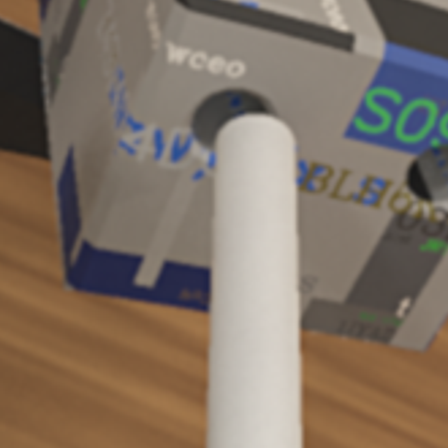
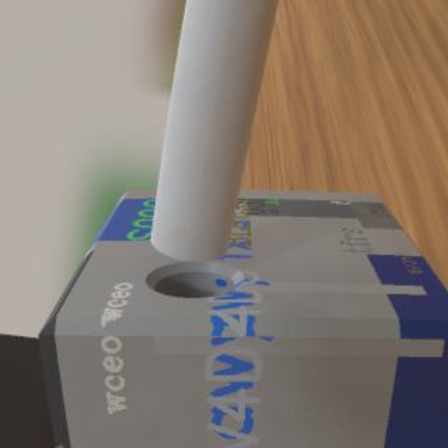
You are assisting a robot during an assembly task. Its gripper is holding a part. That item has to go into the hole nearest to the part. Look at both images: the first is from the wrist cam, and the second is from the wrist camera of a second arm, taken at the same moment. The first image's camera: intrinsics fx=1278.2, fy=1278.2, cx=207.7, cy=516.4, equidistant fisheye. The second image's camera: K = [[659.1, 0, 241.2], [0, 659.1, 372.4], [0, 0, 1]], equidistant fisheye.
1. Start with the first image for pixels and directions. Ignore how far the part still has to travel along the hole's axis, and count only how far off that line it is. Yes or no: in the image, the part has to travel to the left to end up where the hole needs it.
Yes
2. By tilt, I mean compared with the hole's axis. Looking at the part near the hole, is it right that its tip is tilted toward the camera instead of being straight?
Yes
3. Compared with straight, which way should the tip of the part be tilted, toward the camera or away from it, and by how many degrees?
Away from the camera, 4.3°
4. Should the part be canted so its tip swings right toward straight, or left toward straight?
Left
